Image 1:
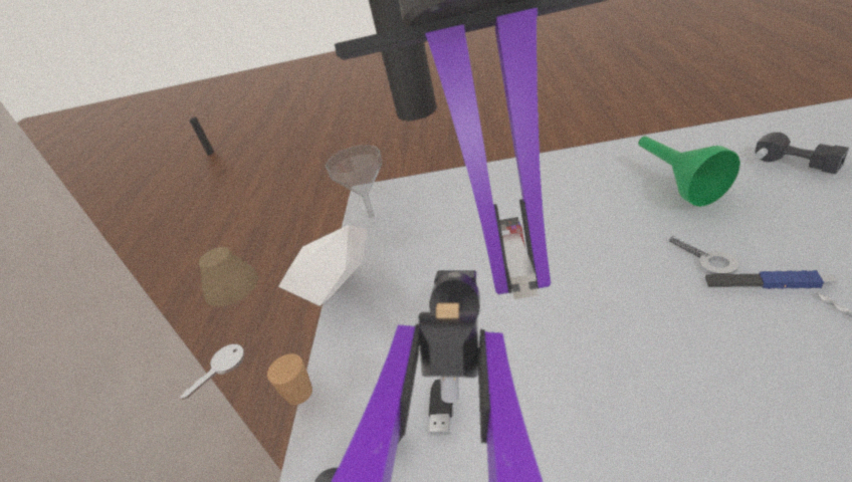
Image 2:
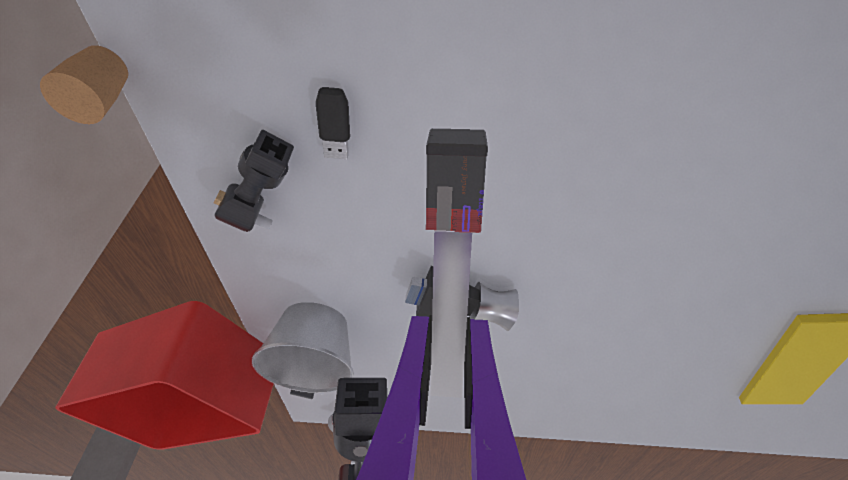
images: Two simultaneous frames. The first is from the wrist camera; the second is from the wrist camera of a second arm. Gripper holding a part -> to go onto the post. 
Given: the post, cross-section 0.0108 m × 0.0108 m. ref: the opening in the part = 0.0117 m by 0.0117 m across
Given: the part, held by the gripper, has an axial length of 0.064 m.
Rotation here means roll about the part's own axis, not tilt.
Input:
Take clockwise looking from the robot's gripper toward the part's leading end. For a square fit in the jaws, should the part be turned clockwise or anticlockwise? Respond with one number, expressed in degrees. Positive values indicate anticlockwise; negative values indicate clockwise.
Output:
-5
